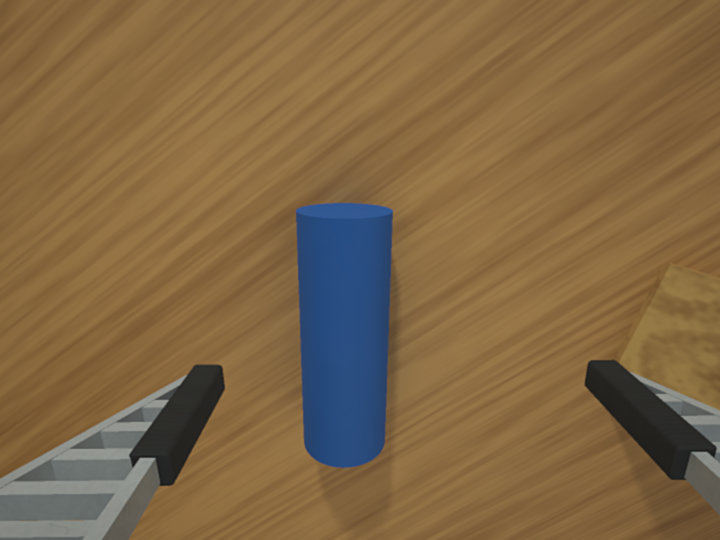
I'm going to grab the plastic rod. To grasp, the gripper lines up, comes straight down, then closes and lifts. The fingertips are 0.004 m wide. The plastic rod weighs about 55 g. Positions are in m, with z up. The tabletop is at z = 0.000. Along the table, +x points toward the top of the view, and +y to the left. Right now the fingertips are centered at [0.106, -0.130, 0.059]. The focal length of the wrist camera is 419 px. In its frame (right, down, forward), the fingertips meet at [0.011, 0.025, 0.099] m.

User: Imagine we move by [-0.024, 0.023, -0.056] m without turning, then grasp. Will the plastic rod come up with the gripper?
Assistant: Yes.

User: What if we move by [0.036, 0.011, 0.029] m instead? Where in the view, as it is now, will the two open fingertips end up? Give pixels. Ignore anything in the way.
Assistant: [65, 263] and [655, 256]

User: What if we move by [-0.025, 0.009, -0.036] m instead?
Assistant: [237, 385] and [491, 382]

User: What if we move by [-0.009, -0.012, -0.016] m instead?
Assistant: [287, 375] and [592, 371]
